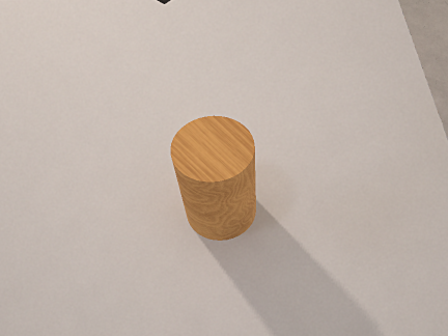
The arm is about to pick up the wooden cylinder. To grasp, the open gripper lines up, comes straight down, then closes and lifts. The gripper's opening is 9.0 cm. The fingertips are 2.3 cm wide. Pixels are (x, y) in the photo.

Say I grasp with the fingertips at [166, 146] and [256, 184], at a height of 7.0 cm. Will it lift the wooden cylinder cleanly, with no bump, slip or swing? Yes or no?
Yes
